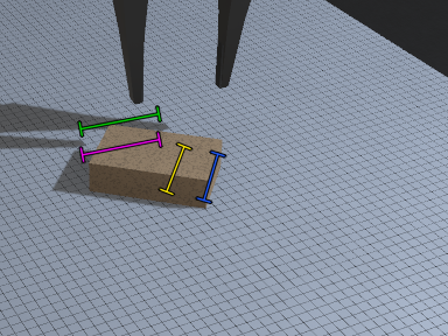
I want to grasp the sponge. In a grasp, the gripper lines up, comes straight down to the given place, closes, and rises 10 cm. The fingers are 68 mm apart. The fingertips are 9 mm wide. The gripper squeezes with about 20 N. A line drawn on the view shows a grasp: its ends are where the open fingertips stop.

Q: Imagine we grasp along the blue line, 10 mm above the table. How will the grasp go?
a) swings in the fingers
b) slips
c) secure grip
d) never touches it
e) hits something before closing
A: c
